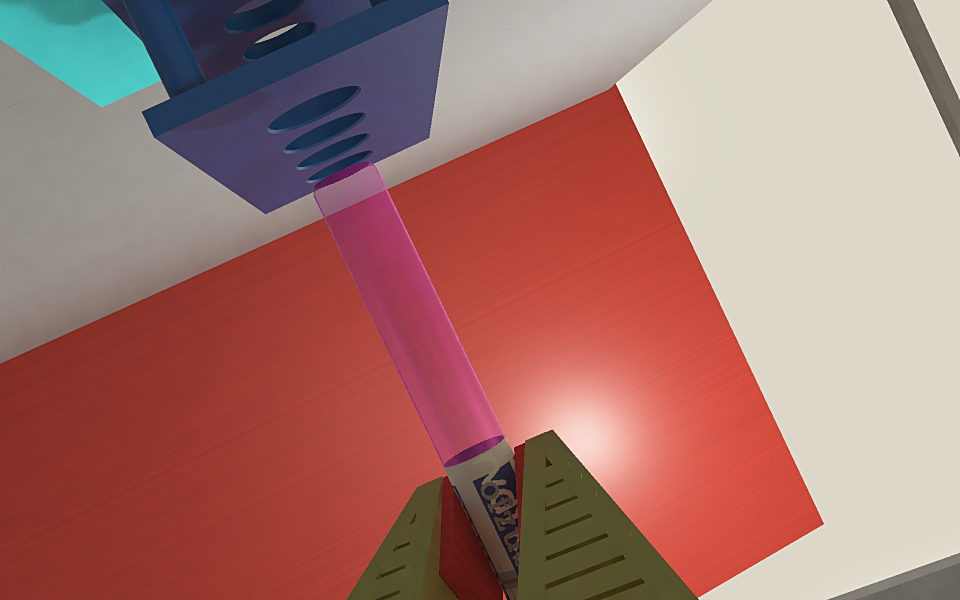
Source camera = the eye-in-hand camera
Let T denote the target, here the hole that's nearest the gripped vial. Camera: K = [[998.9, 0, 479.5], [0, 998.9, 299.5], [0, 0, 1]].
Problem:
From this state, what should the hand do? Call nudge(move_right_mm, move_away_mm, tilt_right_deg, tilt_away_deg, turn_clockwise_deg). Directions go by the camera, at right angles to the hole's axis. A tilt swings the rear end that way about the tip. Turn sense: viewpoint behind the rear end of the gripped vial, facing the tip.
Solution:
nudge(0.5, -0.2, 0, 0, 0)
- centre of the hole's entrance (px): (314, 110)
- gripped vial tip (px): (341, 175)
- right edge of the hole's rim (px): (358, 89)
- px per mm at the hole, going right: 7.1
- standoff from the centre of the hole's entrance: 9.9 mm
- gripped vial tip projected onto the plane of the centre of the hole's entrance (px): (311, 111)
